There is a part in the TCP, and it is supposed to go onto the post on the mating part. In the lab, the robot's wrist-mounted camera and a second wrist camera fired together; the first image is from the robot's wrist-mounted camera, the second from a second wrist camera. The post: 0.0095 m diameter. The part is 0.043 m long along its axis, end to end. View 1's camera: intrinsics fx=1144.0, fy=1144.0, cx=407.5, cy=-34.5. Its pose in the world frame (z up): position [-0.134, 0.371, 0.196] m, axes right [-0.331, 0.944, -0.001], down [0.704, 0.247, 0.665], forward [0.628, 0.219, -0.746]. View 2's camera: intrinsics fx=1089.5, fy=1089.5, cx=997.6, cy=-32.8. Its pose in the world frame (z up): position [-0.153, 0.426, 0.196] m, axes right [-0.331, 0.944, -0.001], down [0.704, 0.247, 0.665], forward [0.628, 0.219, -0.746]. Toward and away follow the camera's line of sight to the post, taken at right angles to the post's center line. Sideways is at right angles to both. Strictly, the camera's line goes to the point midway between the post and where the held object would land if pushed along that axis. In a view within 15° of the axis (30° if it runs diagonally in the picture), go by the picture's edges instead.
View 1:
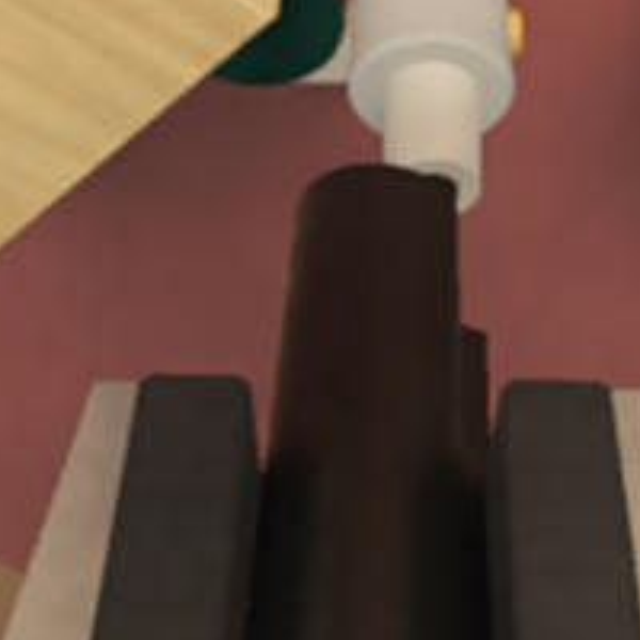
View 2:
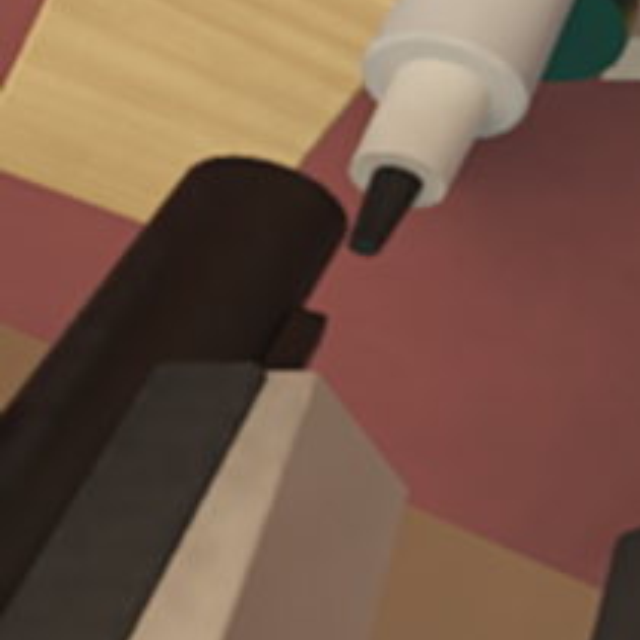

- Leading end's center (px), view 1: (377, 213)
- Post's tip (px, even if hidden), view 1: (434, 260)
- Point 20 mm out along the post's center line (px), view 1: (439, 498)
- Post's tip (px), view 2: (363, 248)
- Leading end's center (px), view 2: (269, 203)
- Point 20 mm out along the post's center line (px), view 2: (248, 474)
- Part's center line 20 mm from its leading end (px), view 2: (115, 432)
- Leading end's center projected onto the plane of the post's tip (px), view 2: (273, 196)
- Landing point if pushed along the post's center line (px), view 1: (377, 206)
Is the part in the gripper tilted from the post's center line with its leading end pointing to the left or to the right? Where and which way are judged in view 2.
Right
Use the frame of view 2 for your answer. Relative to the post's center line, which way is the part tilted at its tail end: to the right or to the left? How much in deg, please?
Left, 2°
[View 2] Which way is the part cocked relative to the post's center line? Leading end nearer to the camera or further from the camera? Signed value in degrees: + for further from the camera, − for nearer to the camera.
1
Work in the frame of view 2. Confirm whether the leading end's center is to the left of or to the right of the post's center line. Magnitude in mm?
Left, 8.3 mm
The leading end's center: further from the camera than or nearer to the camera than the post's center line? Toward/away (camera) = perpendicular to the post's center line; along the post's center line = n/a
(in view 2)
Nearer
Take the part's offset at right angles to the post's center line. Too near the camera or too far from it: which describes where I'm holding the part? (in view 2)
Too near the camera.
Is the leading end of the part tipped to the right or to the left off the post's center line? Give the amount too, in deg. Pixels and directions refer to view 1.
Right, 1°
